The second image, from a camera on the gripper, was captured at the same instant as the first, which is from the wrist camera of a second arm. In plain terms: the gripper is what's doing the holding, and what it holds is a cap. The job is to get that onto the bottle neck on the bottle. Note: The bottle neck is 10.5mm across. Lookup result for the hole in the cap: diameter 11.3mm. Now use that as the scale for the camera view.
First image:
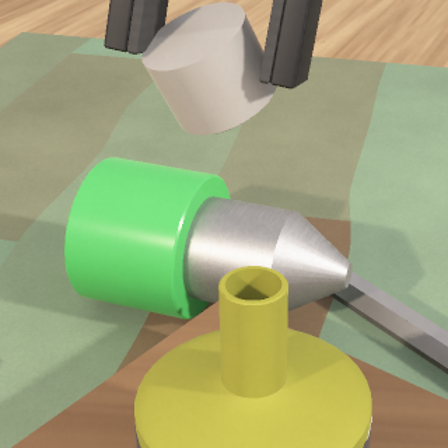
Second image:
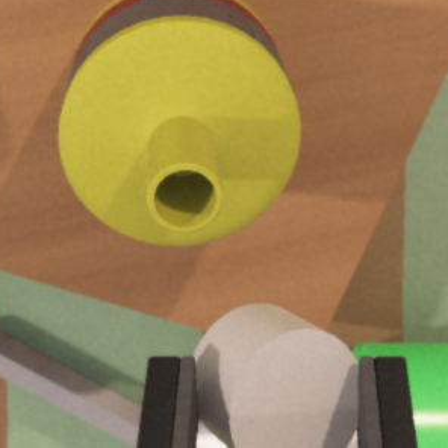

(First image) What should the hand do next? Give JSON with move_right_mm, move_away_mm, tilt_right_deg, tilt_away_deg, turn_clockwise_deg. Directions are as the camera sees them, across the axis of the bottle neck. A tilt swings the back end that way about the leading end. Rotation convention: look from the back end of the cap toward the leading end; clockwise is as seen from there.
{"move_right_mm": 3.5, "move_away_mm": -12.3, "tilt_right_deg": 23, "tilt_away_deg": 10, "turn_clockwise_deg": 0}
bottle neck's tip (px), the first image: [253, 284]
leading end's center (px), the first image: [228, 100]
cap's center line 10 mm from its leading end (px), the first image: [199, 47]
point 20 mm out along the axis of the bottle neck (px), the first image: [252, 165]
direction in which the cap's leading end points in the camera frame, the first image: [0.36, 0.72, 0.60]
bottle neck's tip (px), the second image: [185, 198]
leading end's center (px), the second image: [252, 372]
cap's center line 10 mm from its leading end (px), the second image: [290, 399]
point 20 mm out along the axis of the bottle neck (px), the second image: [190, 273]
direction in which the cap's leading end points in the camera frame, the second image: [-0.44, 0.01, 0.90]
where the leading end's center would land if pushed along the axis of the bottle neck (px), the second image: [236, 265]
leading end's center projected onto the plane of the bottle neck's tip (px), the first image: [230, 241]
